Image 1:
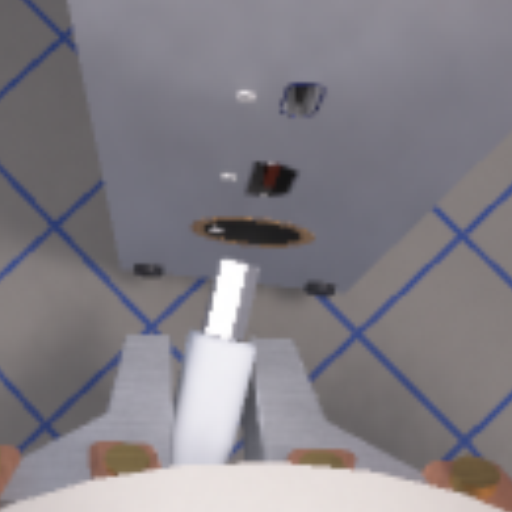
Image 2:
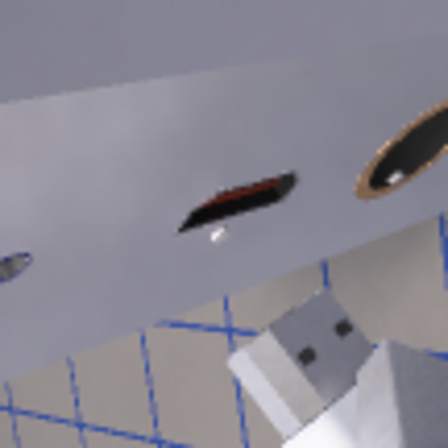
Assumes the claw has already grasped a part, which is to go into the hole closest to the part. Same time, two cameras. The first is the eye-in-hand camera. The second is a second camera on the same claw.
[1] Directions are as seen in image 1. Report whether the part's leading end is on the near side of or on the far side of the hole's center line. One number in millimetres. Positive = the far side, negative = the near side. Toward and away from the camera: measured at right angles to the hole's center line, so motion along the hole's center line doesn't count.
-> -2
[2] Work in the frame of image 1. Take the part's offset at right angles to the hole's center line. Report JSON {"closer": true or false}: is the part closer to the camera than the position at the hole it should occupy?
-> {"closer": true}
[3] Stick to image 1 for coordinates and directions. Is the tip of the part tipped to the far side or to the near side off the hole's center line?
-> near side
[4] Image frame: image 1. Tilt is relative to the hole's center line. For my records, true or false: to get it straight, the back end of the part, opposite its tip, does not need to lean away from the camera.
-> True
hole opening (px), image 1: (271, 180)
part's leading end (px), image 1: (237, 264)
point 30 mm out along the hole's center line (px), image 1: (246, 420)
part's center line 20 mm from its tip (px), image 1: (201, 424)
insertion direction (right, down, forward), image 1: [0.12, -0.98, 0.14]
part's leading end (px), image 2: (283, 317)
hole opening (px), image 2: (244, 199)
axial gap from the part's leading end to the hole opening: 11 mm
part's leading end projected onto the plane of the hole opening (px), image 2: (215, 223)
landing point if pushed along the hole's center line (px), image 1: (247, 173)
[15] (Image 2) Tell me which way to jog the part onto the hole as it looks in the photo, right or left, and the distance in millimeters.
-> Right, 4 millimeters
